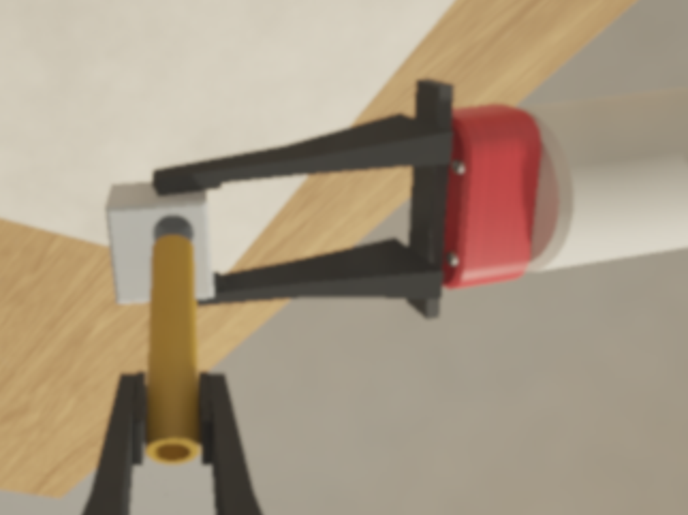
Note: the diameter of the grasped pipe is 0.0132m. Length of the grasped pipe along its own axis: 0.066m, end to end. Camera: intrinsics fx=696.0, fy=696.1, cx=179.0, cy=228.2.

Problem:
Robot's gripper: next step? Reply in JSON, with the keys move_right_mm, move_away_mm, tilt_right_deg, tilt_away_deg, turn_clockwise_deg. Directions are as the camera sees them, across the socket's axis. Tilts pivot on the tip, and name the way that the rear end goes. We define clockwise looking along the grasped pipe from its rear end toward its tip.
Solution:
{"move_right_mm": 0.0, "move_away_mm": -0.1, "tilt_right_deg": 0, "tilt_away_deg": -24, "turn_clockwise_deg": 0}
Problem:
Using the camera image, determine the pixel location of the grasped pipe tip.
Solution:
(173, 250)
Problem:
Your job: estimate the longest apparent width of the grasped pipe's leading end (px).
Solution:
43
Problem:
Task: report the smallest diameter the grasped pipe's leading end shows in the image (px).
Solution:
30
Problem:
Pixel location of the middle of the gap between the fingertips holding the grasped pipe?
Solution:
(172, 390)
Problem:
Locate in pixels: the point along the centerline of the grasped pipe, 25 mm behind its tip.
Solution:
(172, 315)
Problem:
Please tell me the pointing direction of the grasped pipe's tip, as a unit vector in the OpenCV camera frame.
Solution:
[0.00, -0.70, 0.71]
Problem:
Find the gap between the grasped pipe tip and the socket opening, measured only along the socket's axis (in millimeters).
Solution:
13.3
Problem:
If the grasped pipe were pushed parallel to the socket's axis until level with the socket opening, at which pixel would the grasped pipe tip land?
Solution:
(173, 234)
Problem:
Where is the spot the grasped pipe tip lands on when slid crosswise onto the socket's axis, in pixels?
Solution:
(173, 249)
